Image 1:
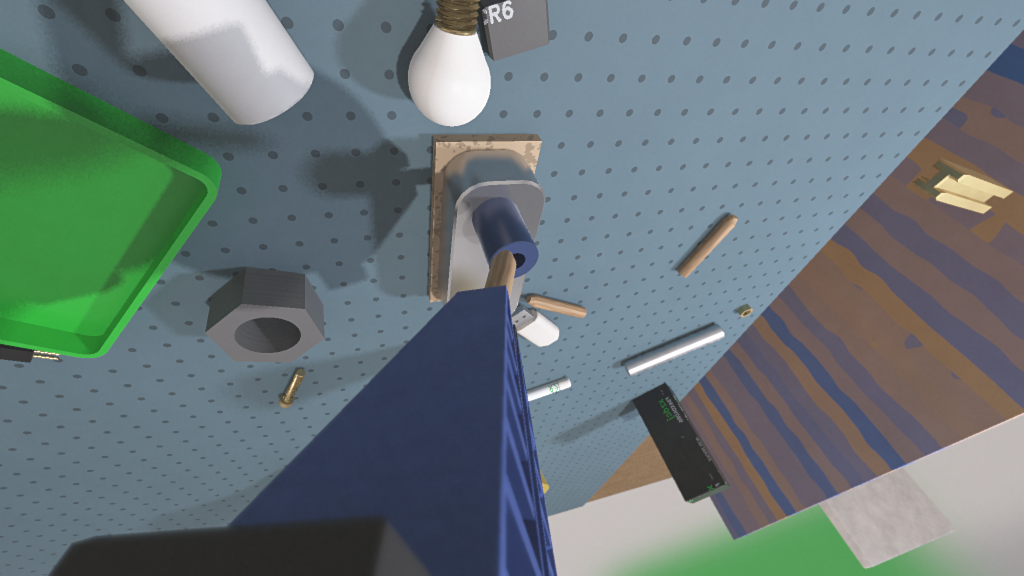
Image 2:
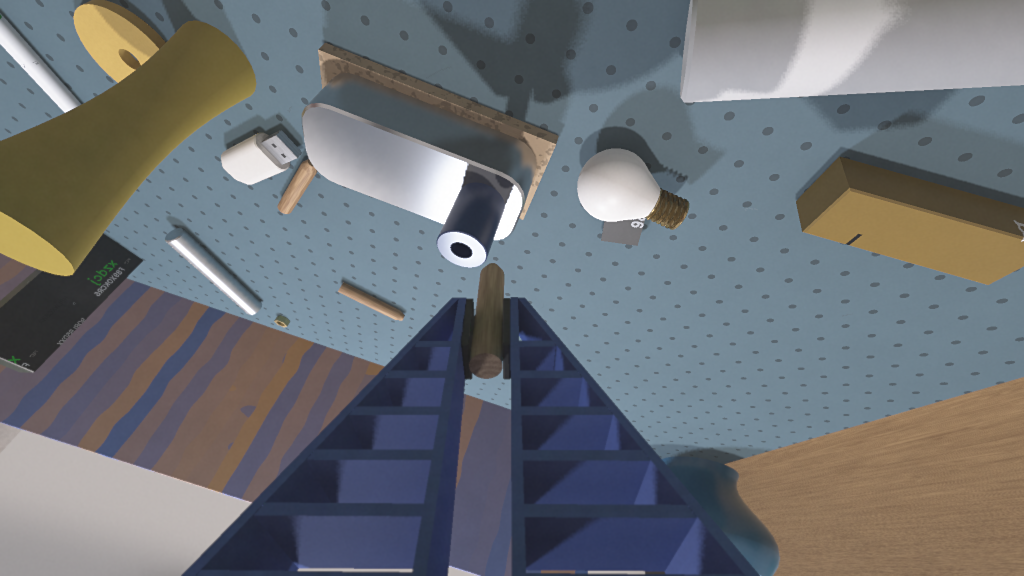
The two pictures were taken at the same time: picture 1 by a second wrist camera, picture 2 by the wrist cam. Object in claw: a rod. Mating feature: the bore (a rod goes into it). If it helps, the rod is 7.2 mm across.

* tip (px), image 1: (505, 255)
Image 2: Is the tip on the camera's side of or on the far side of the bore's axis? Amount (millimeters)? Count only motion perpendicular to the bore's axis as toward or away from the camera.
camera's side, 7.7 mm
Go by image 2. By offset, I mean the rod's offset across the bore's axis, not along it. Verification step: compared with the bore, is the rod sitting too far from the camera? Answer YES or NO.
NO
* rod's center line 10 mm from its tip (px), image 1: (501, 275)
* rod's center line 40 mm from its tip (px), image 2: (486, 351)
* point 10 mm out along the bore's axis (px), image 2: (451, 273)
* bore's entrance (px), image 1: (514, 261)
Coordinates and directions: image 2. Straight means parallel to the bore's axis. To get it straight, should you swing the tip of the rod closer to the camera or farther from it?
closer
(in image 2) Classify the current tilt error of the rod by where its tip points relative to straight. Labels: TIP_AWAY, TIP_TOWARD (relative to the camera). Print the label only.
TIP_AWAY
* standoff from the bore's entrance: 8.2 mm
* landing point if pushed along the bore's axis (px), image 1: (498, 237)
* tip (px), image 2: (492, 268)
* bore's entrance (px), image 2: (461, 250)
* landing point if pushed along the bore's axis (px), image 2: (499, 249)
